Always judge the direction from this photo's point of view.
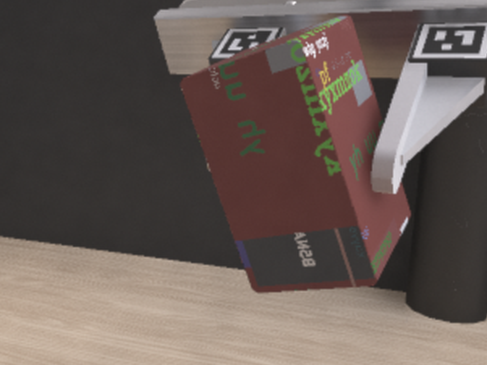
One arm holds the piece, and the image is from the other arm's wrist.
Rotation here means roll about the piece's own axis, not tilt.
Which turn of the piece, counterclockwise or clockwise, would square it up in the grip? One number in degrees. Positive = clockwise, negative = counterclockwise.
18
